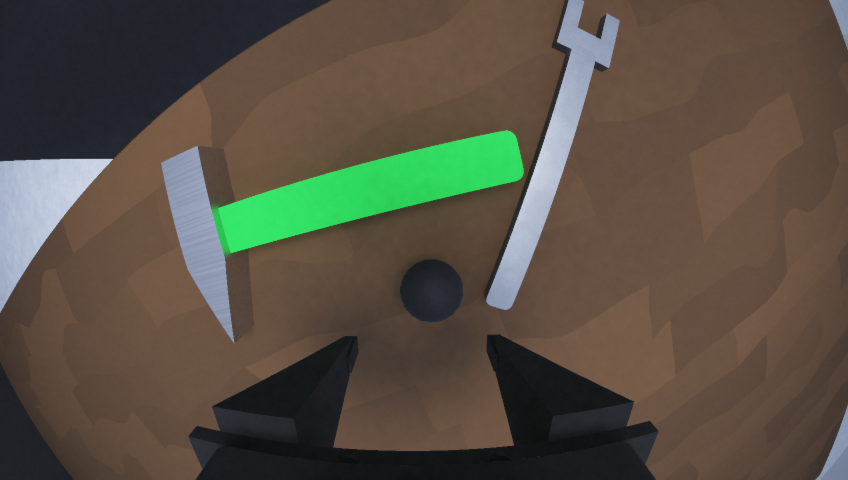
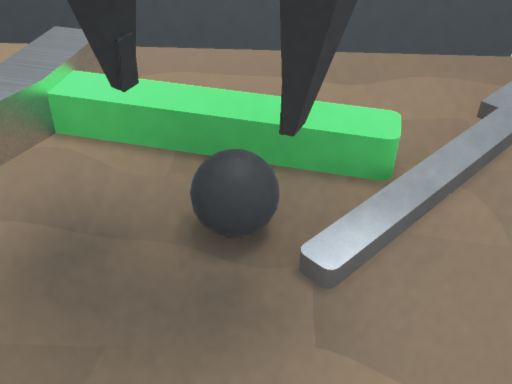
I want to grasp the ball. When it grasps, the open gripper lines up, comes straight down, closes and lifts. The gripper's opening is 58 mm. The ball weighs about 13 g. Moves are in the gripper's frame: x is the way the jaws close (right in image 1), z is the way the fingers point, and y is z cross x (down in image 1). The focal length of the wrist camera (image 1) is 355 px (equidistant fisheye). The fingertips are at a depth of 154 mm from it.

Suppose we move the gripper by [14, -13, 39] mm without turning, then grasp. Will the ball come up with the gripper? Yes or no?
Yes

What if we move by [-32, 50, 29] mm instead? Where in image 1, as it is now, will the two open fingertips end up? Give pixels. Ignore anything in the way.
[320, 394] and [418, 397]

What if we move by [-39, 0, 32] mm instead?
[298, 315] and [402, 317]
